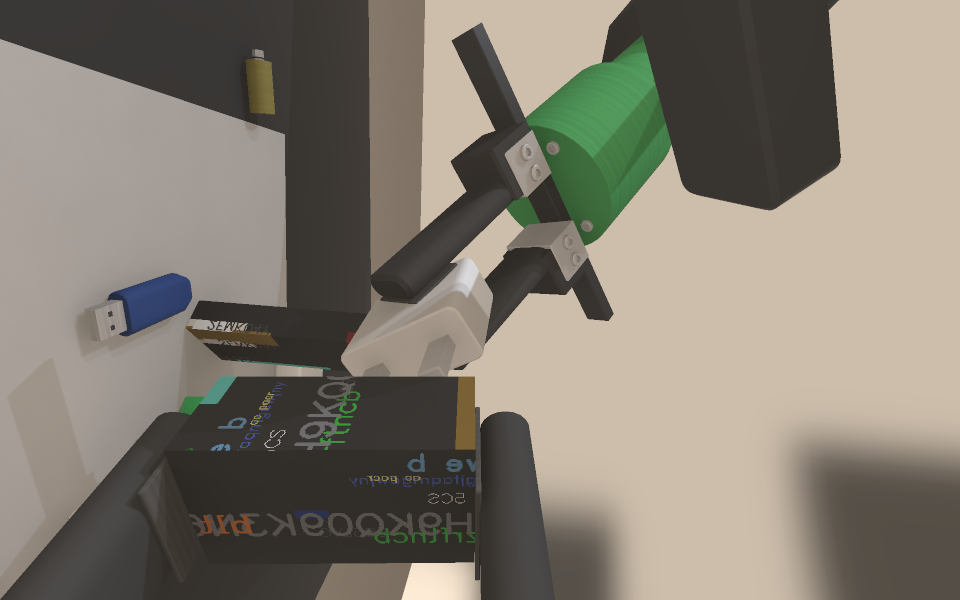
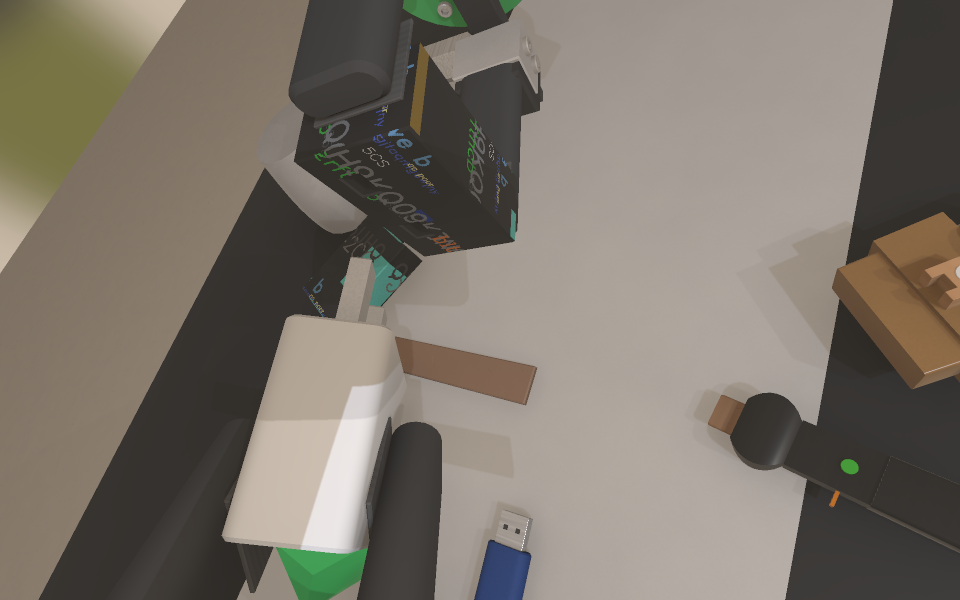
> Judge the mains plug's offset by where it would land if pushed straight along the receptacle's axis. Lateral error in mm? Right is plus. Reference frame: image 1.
3.0 mm
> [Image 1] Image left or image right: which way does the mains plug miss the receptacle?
Image right
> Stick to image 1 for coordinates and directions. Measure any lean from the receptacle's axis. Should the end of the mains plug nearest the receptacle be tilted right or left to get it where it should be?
right
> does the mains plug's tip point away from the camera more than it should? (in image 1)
yes
